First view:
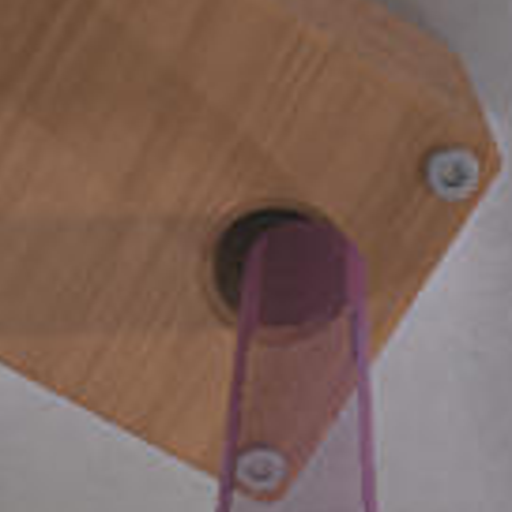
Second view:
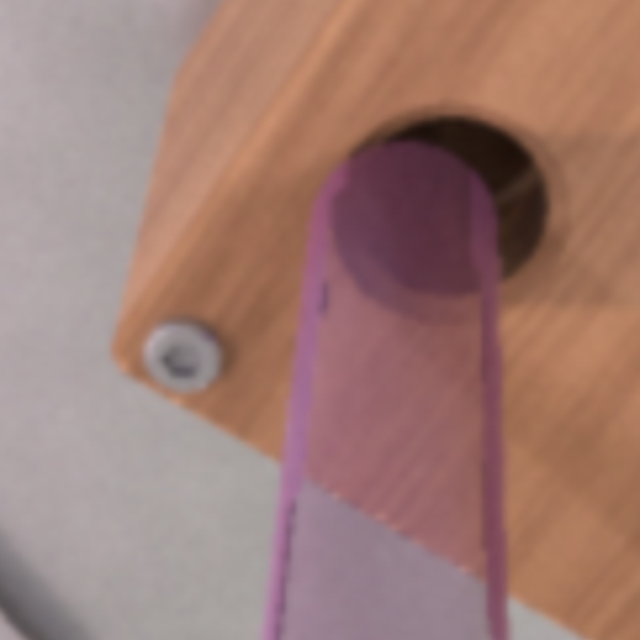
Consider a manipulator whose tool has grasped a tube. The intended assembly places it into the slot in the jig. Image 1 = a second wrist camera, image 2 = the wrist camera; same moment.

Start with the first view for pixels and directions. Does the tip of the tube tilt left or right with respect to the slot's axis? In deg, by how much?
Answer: 0°
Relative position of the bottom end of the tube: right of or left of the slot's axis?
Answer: right
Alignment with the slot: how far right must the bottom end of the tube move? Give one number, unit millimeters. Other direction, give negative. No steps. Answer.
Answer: -3.8
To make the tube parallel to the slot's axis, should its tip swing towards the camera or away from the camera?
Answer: away
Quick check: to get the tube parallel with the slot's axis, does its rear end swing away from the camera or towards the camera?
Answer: towards
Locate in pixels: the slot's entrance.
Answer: (275,272)
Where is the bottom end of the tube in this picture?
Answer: (305,274)
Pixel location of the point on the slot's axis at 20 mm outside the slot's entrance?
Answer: (271,324)
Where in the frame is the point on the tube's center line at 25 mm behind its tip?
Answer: (302,352)
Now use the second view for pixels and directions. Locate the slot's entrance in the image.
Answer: (451,217)
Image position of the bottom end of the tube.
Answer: (403,227)
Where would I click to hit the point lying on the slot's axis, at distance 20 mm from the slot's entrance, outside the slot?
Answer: (447,330)
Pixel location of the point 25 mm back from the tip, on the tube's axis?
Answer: (398,357)
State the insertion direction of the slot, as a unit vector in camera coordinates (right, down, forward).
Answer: [0.03, -0.63, 0.77]
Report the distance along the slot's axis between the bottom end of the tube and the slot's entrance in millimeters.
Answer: 1.7 mm
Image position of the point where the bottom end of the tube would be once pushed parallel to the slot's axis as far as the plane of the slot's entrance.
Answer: (404,218)
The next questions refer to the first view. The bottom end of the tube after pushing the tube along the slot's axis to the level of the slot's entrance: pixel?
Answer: (305,270)
